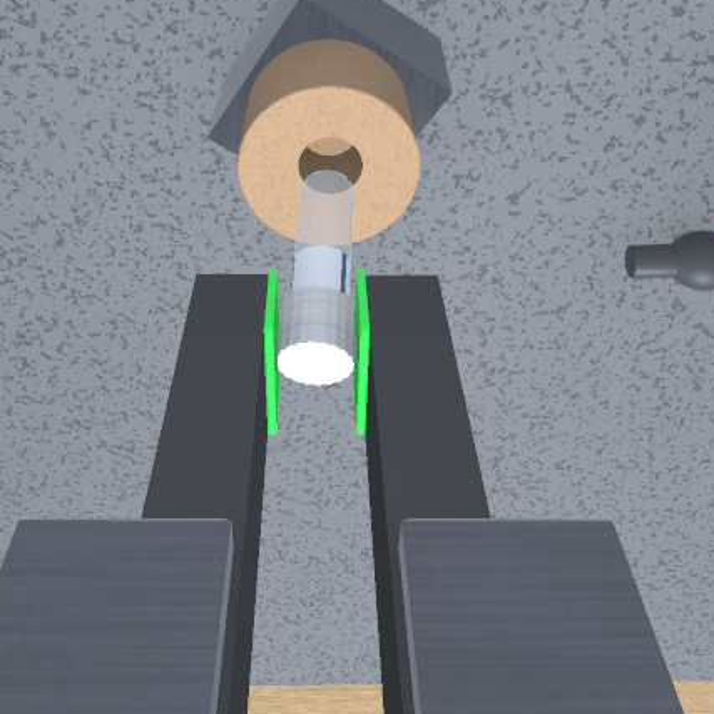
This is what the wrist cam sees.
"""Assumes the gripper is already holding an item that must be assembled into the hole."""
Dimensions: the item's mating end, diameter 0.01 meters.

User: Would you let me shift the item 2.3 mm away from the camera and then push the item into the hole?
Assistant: No. Tilt the item's tail end 4 degrees right and 15 degrees toward the camera, pivoting on its leading end. Then make that move, and slide it straight in.
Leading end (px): [327, 186]
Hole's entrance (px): [330, 166]
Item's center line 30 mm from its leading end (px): [318, 315]
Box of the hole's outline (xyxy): [298, 137, 362, 193]
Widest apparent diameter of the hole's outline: 64 px
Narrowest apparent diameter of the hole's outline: 56 px
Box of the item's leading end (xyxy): [304, 169, 350, 202]
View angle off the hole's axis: 29 degrees
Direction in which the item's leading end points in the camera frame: [0.06, -0.70, 0.71]
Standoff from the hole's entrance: 12.4 mm
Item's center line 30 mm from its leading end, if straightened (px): [329, 281]
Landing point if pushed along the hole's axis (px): [327, 156]
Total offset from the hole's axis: 2.4 mm
